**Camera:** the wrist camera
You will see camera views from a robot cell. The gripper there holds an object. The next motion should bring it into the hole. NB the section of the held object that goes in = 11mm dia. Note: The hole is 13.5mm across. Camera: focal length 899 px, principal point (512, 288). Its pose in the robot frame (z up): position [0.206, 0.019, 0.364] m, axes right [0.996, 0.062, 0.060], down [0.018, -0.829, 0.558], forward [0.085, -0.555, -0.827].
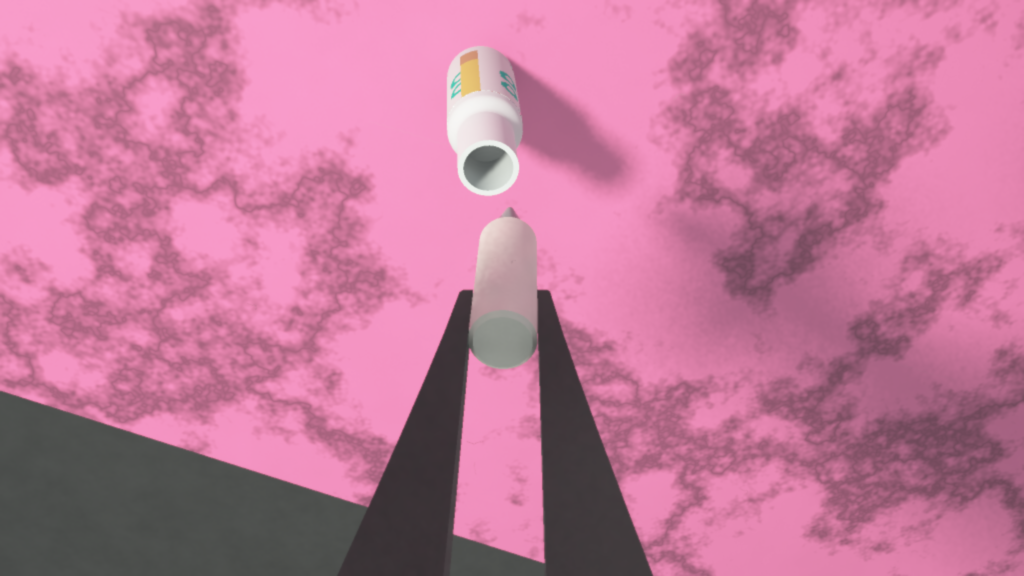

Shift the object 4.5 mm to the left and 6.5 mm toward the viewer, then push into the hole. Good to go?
Not yet. Tilt the object's rear end 4° to the right and 5° away from the viewer, pivoting on its tip. Then make that move, and guide it straight in.
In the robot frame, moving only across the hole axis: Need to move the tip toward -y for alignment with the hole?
no
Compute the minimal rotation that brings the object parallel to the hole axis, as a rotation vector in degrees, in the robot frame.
[5, 5, 0]
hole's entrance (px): (488, 168)
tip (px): (509, 210)
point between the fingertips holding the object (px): (505, 296)
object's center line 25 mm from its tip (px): (507, 254)
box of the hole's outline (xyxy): [463, 145, 513, 190]
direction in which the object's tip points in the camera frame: [0.02, -0.49, 0.87]
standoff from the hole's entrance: 12.7 mm
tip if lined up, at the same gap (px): (490, 190)
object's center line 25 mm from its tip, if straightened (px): (516, 262)
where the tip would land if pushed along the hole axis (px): (507, 188)
